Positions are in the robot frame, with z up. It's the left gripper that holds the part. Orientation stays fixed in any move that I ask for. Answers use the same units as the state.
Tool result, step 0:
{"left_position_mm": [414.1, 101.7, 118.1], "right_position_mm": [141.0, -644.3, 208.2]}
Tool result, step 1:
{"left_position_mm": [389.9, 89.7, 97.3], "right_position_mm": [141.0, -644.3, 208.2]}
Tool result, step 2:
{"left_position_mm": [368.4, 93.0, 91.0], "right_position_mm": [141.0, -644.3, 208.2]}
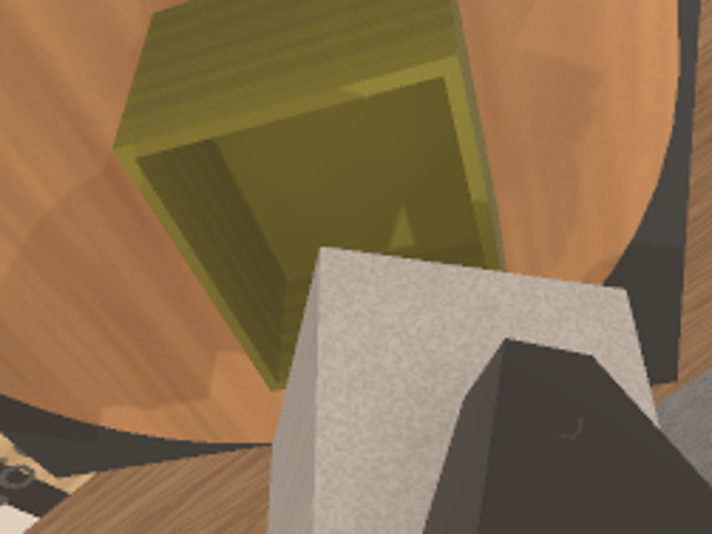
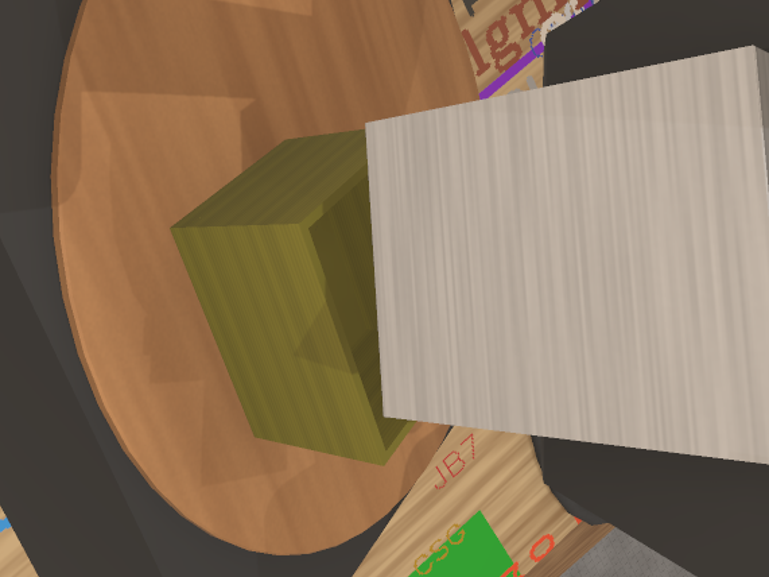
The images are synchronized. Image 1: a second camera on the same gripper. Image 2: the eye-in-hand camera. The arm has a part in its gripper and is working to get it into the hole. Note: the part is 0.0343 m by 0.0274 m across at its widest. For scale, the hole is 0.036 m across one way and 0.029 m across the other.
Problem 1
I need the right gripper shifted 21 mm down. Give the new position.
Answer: [141.0, -644.3, 187.2]
